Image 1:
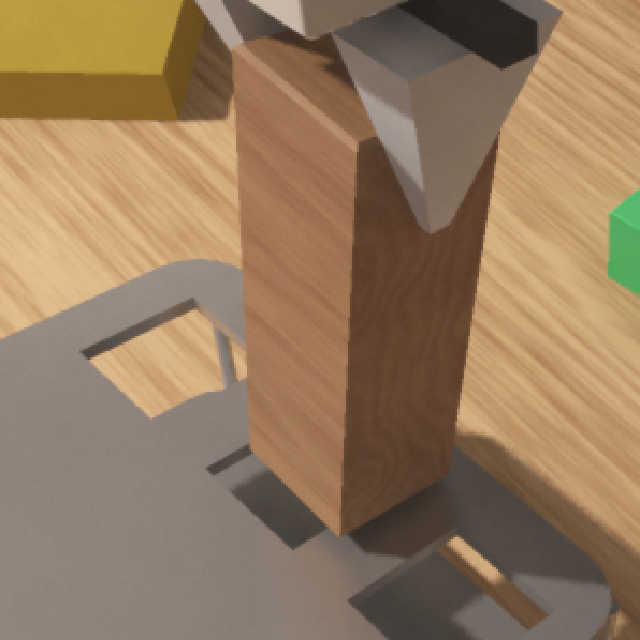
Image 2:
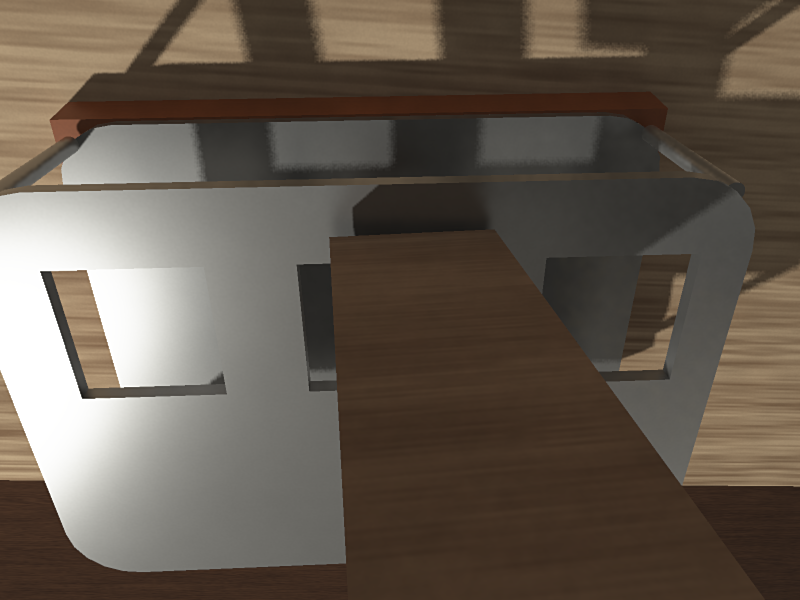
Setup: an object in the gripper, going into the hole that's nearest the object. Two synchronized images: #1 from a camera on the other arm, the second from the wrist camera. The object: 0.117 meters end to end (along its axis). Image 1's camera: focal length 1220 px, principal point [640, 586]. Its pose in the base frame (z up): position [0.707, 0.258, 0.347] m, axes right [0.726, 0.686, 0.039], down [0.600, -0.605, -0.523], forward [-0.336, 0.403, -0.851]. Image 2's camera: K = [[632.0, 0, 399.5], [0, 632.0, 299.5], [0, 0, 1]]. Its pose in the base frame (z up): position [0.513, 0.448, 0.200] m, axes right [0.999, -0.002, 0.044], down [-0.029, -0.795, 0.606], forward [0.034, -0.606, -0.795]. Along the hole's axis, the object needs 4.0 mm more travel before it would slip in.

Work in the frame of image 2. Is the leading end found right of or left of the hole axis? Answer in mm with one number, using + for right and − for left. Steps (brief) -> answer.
Leading end at [411, 305], hole at [378, 329]
Gap along the axis ≈ 4.0 mm
Pushed straight in, it lands at [410, 296]
Its miss has a component of 34.5 px right
Scale that way ≈ 4.09 px/mm
Offset = 34.5 / 4.09 = 8.4 mm
So: 8.4

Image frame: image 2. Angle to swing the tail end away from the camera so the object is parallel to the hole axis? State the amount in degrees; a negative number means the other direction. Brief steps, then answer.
Leading end at [411, 305]
50 mm back along its center line: [452, 440]
If it were straight, that would be at [429, 456]
The difference has a component of 12.6 px toward the camera
At about 4.48 px/mm, that's 12.6 / 4.48 = 2.8 mm
Its tail end leans asin(2.8 / 50) = 3° that way, so its leading end points away from the camera
So: 3

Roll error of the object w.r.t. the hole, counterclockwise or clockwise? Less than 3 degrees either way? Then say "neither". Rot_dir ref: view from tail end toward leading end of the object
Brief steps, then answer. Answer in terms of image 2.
Across its leading end, its midline runs from [338, 309] to [483, 300]
Matched to the hole, that would run from [338, 309] to [483, 300]
So it's rolled about 0°
So: neither

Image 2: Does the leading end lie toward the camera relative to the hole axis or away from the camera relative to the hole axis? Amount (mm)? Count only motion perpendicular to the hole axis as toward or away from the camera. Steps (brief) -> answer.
Image 2: leading end at [411, 305], hole at [378, 329]
Image 1: leading end at [351, 464], hole at [305, 474]
Let g be the gap along the axis, d the offset away from image 2's camera, and s the offset to the right in image 2
s ≈ 8.5 mm
In image 2 it looks -5.5 mm out along the axis: 0.54 g + 0.84 d - 0.04 s = -5.5
In image 1 it looks 1.3 mm out along the axis: 0.67 g - 0.43 d - 0.61 s = 1.3
Solving: g = 4.1 mm, d = -8.8 mm
So: 8.8 mm toward

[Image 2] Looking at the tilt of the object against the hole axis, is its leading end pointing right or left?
Left

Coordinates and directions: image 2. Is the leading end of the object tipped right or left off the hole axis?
Left
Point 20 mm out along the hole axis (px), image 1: [298, 422]
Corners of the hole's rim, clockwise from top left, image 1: [204, 468], [317, 404], [404, 479], [292, 550]
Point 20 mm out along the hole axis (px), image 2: [379, 378]
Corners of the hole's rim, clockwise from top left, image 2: [296, 264], [456, 260], [450, 386], [309, 391]
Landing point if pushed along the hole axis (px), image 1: [351, 474]

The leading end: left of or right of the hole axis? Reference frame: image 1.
Right
